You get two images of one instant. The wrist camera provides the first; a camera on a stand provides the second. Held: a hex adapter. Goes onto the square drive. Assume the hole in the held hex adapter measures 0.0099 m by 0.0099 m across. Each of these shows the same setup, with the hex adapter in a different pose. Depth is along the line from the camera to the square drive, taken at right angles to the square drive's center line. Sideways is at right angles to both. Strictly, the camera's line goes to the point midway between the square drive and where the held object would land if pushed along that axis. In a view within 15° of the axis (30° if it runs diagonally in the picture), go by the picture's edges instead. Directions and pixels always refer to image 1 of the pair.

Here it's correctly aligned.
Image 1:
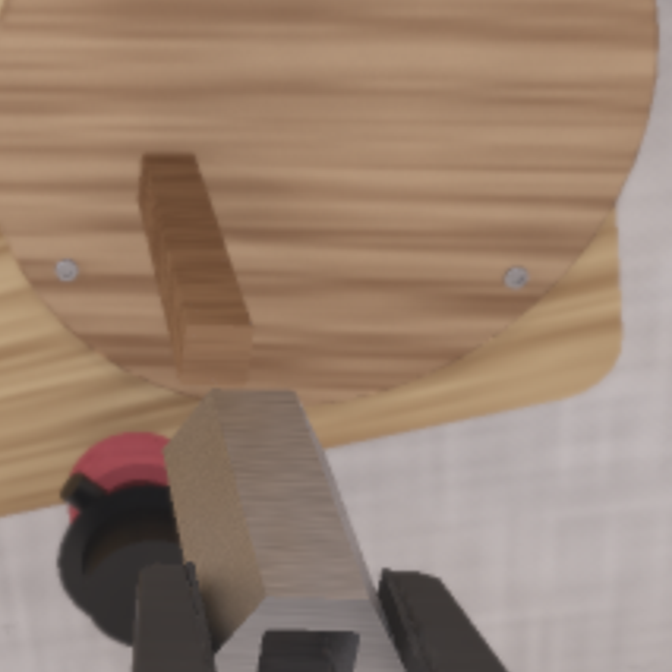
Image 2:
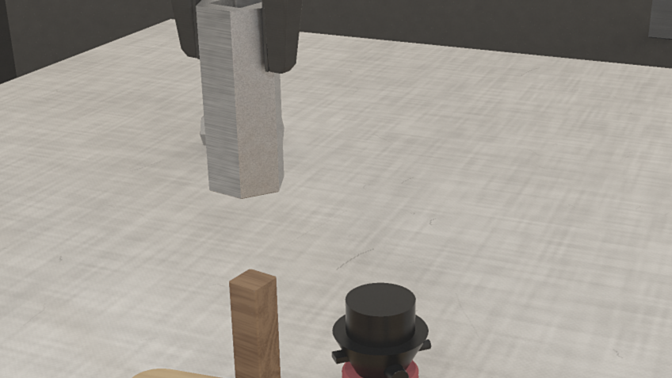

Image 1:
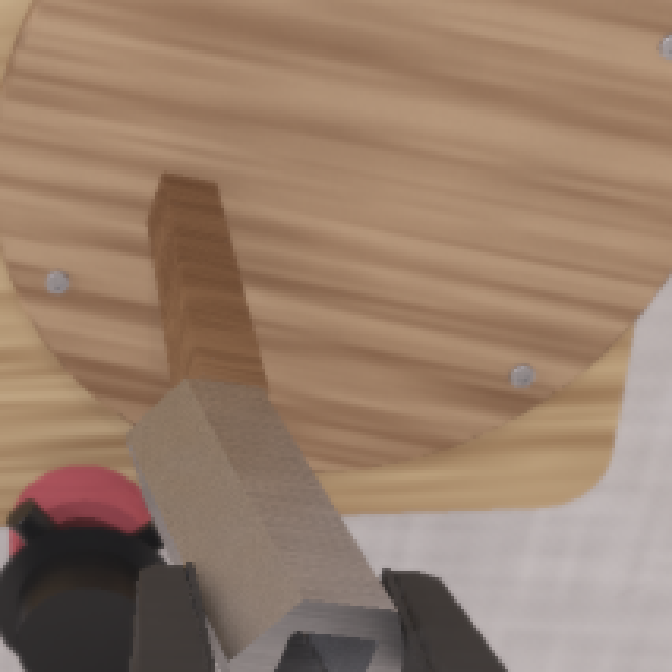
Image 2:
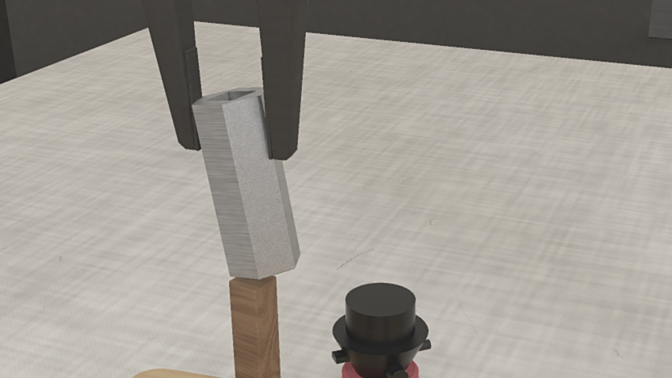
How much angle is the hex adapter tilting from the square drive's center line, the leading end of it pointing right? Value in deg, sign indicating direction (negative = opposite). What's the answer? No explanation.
-9.7

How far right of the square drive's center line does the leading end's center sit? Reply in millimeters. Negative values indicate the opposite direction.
-3.5

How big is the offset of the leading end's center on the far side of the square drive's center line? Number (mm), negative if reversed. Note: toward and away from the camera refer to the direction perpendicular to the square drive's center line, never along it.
1.5

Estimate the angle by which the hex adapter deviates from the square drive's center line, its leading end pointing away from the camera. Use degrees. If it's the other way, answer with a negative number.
-4.5

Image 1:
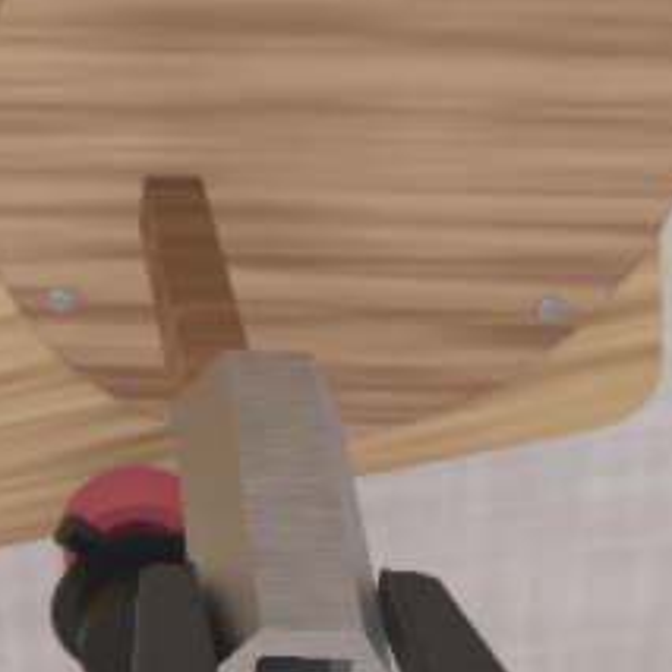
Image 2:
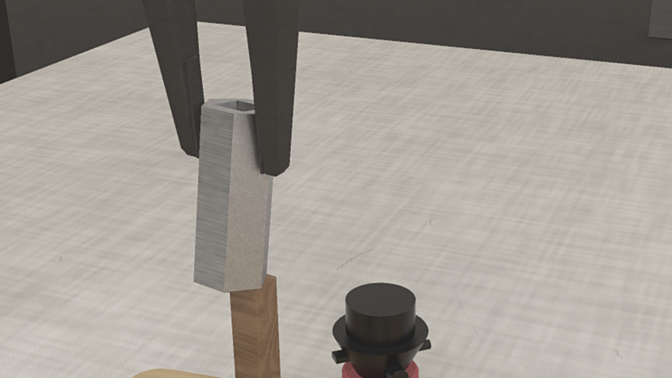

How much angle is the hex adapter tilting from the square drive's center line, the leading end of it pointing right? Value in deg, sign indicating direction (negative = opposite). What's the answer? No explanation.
3.8

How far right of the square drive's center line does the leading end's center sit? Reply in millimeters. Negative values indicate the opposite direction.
4.7

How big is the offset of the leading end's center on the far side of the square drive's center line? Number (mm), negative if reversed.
-4.1

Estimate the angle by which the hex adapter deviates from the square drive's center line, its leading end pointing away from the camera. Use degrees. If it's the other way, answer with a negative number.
-7.9
